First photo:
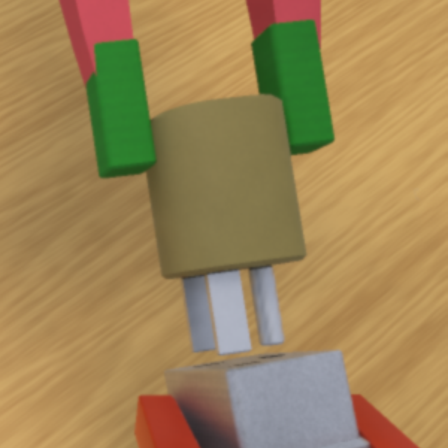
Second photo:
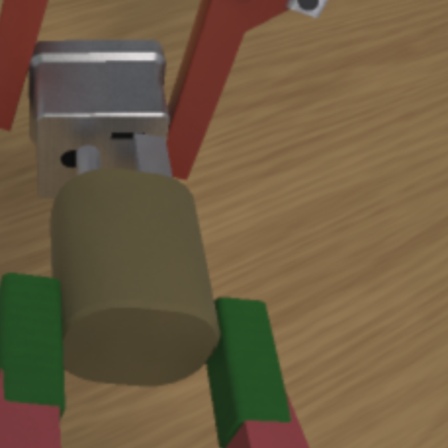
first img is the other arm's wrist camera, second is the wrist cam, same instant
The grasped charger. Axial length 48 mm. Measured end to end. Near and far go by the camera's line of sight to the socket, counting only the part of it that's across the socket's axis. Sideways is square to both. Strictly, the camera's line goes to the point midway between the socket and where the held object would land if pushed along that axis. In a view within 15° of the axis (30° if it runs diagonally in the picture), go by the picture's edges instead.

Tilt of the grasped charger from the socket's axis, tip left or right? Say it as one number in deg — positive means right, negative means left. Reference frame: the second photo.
0

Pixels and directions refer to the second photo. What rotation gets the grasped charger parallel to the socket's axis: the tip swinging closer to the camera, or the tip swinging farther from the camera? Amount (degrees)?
closer, 3 degrees

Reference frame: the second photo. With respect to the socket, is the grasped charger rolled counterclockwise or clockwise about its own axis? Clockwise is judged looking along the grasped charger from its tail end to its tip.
clockwise

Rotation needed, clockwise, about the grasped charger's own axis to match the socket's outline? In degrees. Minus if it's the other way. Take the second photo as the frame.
-12

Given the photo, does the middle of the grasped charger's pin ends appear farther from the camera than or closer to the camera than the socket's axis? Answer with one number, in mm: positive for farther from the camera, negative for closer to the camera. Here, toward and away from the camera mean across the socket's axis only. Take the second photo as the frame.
-2.9

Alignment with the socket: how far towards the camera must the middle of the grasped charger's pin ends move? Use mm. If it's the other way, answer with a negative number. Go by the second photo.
-2.9
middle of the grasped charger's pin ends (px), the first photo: (244, 348)
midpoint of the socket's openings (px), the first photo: (247, 360)
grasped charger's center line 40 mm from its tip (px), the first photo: (214, 153)
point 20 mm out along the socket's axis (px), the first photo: (229, 265)
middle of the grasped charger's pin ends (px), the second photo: (115, 156)
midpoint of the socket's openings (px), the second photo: (101, 158)
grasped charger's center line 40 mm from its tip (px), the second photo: (133, 311)
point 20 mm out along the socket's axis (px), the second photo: (107, 231)
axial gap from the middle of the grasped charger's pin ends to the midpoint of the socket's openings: 2.8 mm
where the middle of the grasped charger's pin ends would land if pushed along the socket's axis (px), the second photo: (114, 147)
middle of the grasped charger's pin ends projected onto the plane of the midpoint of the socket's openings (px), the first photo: (247, 362)
